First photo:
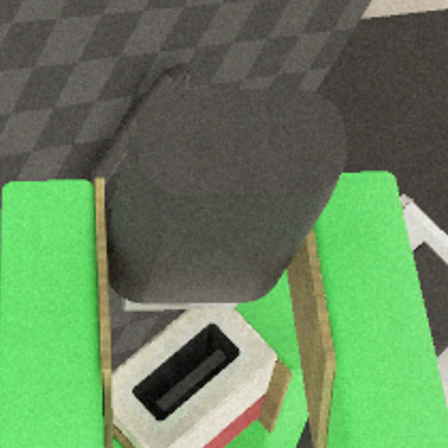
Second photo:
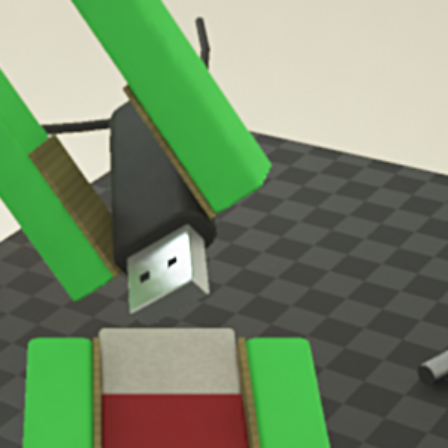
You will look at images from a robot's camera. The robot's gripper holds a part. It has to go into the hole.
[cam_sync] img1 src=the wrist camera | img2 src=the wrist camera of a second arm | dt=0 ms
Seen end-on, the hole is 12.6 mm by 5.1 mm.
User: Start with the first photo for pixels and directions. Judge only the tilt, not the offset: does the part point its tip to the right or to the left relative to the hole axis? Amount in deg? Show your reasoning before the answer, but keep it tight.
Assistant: Tip at (178, 289)
30 mm back along its center line: (214, 205)
If it were straight, that would be at (192, 175)
The difference has a component of 26.4 px to the right
At about 11.23 px/mm, that's 26.4 / 11.23 = 2.4 mm
Its tail end leans asin(2.4 / 30) = 5° that way, so its tip points to the left
=> 5° left
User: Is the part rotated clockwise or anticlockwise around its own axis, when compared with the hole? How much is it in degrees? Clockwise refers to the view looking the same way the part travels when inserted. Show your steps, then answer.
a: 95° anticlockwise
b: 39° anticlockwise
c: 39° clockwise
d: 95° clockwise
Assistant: Across its tip, its midline runs from (121, 289) to (235, 288)
Matched to the hole, that would run from (135, 325) to (220, 254)
So it's rolled about 39° clockwise
=> c
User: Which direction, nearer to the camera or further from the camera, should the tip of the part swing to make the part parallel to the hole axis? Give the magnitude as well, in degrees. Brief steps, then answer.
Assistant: If it were straight, the part would be seen about 20° from end-on
It's seen about 16° from end-on
Its tail end leans 20 - 16 = 4° nearer to the camera, so its tip points further from the camera
=> 4° nearer
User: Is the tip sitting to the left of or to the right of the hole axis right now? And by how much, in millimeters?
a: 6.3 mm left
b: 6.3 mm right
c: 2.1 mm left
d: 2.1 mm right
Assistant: c
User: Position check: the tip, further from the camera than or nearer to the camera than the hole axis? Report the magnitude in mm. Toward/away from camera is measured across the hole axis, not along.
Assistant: 3.8 mm further
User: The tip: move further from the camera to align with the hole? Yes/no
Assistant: no
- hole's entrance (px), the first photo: (186, 371)
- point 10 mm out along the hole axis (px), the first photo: (190, 344)
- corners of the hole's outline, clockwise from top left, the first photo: (129, 390), (212, 320), (242, 353), (159, 424)
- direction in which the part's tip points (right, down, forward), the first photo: [-0.08, 0.32, 0.94]
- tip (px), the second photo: (169, 303)
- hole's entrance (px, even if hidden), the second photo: (165, 355)
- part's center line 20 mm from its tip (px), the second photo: (162, 214)
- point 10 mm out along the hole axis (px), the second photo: (161, 309)
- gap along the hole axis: 15.9 mm
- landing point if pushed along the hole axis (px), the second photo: (174, 376)
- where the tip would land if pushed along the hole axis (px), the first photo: (172, 337)
